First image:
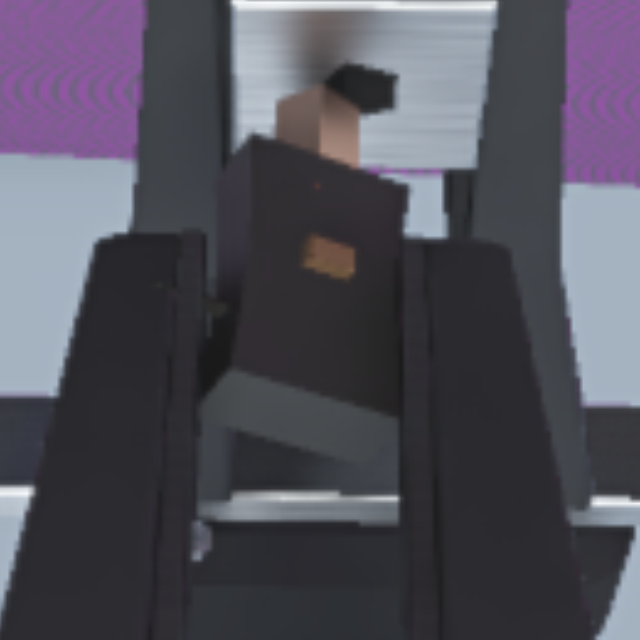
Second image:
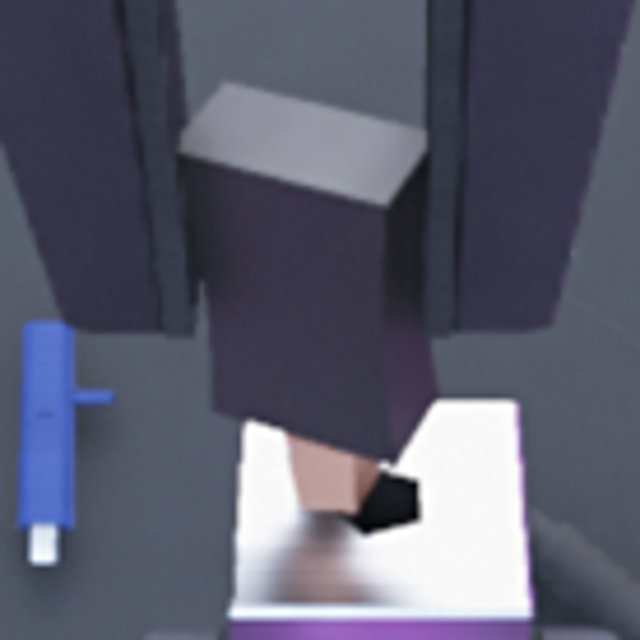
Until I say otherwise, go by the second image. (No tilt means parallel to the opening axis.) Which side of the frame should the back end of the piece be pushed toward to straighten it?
Right
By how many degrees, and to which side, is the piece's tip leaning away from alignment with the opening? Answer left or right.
2 degrees, right
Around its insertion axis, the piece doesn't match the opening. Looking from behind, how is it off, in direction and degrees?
Clockwise by 25°
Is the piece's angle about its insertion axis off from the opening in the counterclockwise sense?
No.
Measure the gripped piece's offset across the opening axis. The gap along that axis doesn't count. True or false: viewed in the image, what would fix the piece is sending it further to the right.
True
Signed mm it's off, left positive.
3.3 mm
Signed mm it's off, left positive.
3.3 mm
